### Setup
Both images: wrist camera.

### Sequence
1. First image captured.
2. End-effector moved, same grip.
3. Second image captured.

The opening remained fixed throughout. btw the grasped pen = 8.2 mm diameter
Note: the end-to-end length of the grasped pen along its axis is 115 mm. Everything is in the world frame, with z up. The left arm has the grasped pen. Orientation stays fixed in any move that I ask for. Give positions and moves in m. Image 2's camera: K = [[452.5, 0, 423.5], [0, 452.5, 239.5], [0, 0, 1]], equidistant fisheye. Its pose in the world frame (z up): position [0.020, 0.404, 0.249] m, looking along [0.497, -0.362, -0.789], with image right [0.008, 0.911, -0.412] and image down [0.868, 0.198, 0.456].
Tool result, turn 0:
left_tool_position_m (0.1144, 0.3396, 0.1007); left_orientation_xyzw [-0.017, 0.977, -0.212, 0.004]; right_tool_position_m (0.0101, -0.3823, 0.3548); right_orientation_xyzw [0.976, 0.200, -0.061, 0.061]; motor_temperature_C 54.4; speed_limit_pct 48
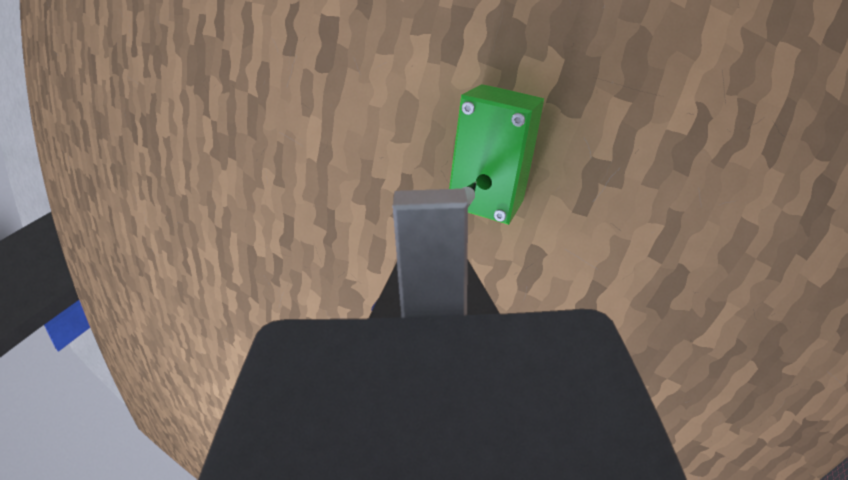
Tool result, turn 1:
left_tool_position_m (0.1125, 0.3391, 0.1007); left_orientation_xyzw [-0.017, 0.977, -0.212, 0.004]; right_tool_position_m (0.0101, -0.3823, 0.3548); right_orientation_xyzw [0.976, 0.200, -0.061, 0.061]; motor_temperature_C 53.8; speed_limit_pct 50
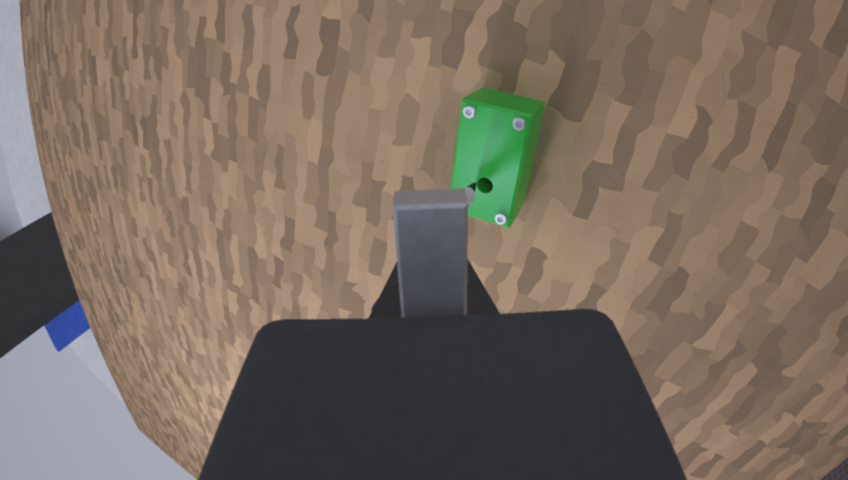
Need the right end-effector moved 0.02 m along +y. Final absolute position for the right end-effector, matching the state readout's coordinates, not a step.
(0.0101, -0.3623, 0.3548)
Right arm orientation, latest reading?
[0.976, 0.200, -0.061, 0.061]
